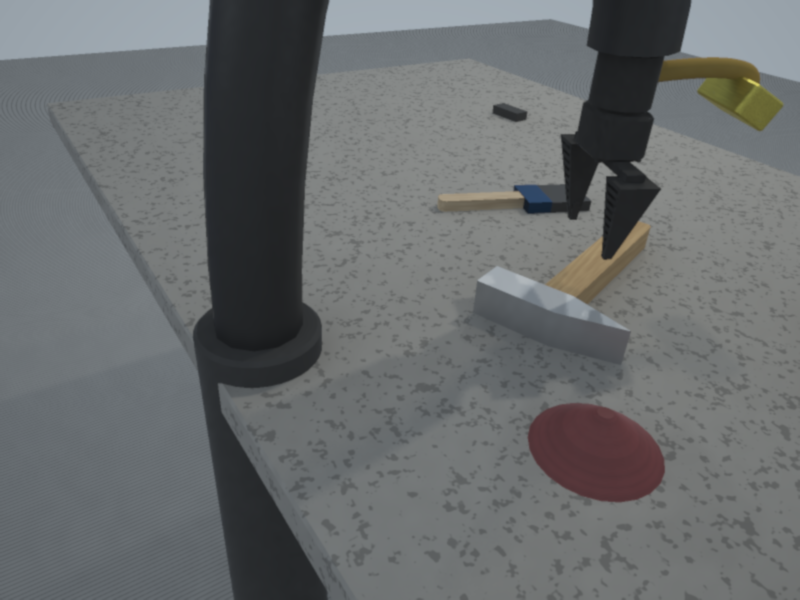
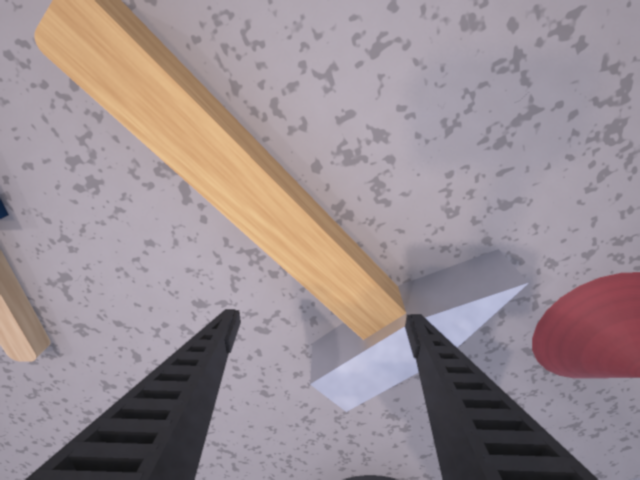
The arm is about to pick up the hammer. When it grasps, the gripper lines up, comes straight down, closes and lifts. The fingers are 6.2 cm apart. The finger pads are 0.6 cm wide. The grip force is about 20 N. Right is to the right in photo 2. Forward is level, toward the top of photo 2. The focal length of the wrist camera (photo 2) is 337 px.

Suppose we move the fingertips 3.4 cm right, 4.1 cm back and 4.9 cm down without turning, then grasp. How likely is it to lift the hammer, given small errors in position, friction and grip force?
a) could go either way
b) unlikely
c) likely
b

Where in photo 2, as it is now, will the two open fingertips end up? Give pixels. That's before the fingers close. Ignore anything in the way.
[329, 315] and [440, 318]
